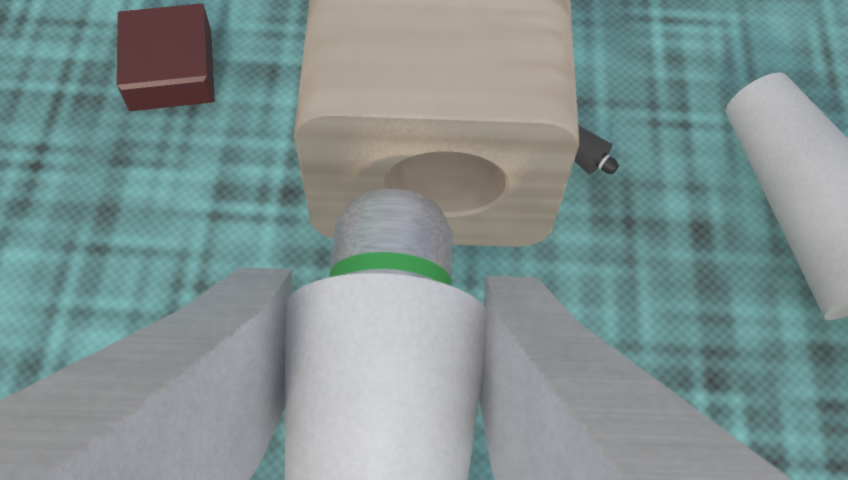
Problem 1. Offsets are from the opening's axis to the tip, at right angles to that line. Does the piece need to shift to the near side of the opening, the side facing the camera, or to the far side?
far
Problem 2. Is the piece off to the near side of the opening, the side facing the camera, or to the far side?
near
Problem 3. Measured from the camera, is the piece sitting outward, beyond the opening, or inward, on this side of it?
Inward
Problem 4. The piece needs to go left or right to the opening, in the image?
Right
